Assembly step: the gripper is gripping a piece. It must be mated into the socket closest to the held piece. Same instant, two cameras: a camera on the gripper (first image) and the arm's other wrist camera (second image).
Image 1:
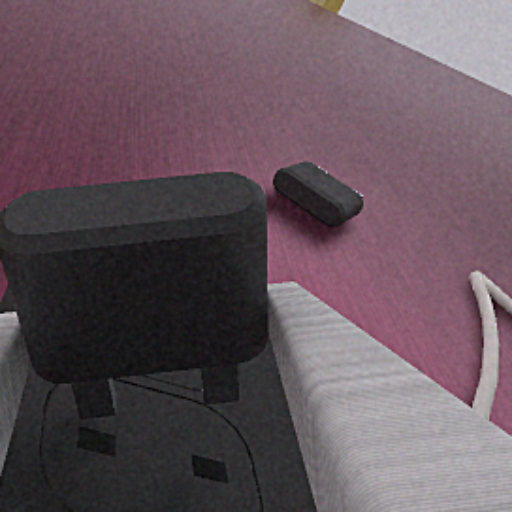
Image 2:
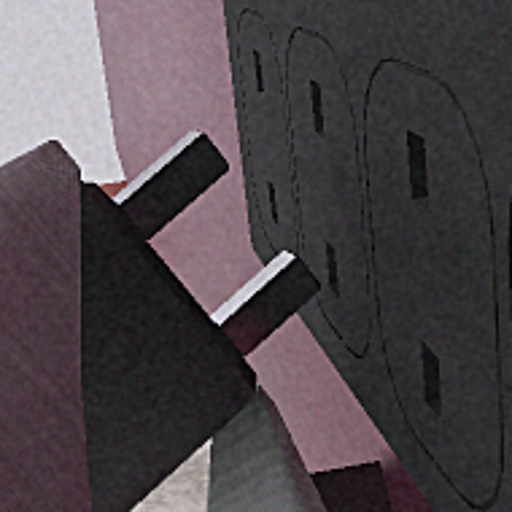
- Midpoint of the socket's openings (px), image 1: (154, 455)
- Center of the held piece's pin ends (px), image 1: (160, 402)
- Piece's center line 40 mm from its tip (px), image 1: (135, 237)
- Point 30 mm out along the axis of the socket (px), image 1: (227, 325)
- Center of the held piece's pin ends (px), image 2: (260, 208)
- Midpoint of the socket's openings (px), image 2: (325, 190)
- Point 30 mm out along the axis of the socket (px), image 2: (99, 228)
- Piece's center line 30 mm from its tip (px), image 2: (92, 357)
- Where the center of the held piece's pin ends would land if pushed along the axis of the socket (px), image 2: (318, 199)
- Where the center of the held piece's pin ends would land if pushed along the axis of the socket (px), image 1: (142, 434)
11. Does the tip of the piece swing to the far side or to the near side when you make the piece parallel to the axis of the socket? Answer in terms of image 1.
Near side
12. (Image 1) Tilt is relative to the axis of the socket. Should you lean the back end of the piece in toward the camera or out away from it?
away
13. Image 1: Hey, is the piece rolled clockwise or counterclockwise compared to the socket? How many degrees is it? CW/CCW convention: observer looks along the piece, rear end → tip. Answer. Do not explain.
0°
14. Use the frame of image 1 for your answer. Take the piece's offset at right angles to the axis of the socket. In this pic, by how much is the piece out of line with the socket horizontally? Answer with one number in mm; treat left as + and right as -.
+3.7 mm
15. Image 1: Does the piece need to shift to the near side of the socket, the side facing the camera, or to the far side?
near
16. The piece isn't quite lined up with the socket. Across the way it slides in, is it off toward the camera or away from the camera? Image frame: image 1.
away
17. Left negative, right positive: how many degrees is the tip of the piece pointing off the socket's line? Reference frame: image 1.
21°
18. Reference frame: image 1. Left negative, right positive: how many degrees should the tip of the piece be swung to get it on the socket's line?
-21°
